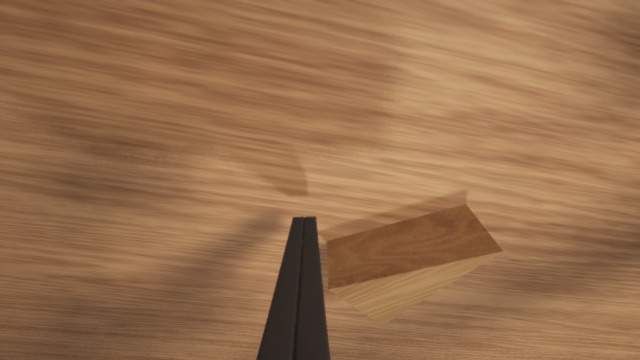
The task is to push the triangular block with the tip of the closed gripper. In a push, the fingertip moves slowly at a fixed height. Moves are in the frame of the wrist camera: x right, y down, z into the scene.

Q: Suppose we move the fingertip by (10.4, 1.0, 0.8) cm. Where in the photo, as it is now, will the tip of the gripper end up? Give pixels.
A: (491, 241)

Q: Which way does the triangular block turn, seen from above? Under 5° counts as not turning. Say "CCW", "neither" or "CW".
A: CW

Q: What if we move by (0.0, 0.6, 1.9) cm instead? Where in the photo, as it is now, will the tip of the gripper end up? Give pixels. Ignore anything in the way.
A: (307, 229)

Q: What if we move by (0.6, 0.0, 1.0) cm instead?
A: (316, 221)

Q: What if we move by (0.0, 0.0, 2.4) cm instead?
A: (307, 218)
